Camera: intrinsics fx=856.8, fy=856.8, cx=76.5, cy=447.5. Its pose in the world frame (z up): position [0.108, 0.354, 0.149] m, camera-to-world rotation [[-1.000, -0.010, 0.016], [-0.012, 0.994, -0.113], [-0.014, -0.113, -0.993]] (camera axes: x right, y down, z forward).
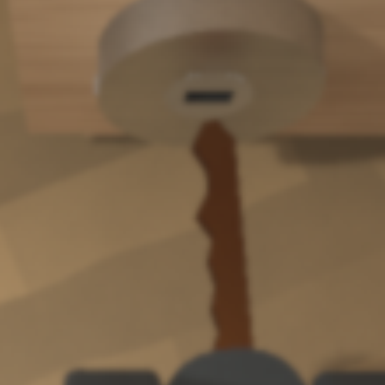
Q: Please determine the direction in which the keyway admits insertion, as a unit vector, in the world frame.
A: [0.00, -1.00, 0.00]

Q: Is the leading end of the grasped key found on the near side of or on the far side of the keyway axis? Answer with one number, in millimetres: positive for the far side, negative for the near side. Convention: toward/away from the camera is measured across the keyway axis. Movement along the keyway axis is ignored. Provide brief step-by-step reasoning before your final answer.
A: Tip at (209, 124), keyway at (208, 96)
Gap along the axis ≈ 4.5 mm
Pushed straight in, it lands at (209, 94)
Its miss has a component of 2.3 px to the near side
Scale that way ≈ 3.67 px/mm
Offset = 2.3 / 3.67 = 0.6 mm
Answer: -0.6

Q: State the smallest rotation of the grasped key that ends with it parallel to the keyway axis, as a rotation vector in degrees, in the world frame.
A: [0, 0, -4]

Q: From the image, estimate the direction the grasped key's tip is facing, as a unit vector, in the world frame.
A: [0.07, -1.00, 0.00]

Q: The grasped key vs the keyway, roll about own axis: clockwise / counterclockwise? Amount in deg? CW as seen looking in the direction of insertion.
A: Hard to tell from this view: somewhere between 12° clockwise and 23° counterclockwise. A closer look or another angle would help.

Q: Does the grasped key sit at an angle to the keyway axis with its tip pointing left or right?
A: Left

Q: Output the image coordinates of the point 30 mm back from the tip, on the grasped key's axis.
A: (227, 334)

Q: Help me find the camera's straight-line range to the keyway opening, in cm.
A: 13.2 cm

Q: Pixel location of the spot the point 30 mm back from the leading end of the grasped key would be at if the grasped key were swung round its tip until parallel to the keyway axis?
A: (211, 334)
